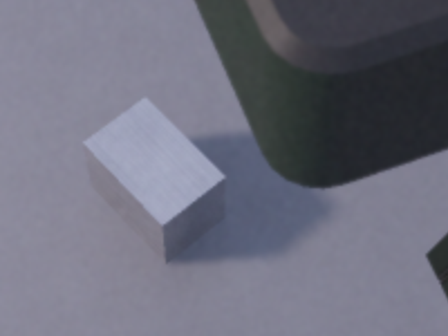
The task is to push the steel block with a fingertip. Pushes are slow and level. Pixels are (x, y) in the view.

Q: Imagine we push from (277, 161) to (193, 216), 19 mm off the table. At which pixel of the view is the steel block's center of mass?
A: (155, 181)

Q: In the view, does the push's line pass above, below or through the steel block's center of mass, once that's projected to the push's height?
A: Below it

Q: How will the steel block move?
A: It slides, and turns clockwise by about 30° (seen from above).
